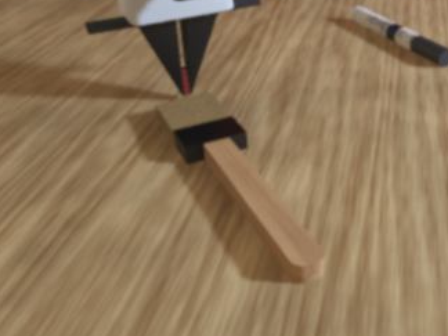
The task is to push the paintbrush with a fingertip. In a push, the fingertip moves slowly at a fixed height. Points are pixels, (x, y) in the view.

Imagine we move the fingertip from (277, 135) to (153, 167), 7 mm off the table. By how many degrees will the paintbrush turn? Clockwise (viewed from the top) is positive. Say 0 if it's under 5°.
-24
